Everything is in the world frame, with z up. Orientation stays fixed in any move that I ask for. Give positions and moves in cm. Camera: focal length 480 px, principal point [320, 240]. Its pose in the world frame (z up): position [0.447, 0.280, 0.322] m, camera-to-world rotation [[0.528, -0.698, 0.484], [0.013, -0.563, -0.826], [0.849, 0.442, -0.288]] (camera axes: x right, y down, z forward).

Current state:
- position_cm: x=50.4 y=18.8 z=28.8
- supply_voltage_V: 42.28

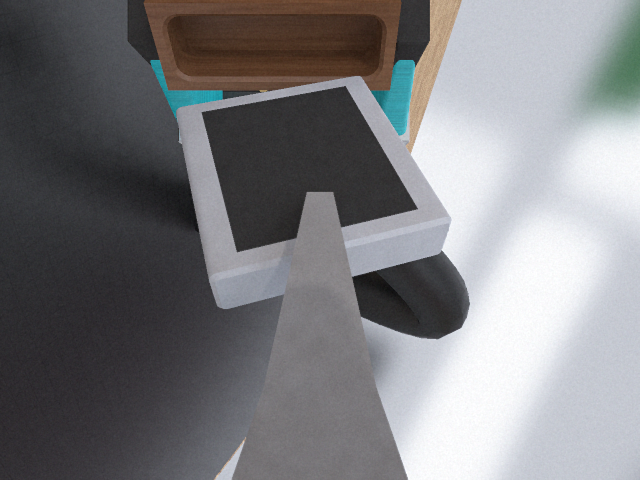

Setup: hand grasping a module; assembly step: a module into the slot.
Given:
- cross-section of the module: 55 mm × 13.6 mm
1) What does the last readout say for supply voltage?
42.28 V
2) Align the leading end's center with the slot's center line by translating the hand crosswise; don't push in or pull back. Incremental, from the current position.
x=0.2 y=1.4 z=0.0
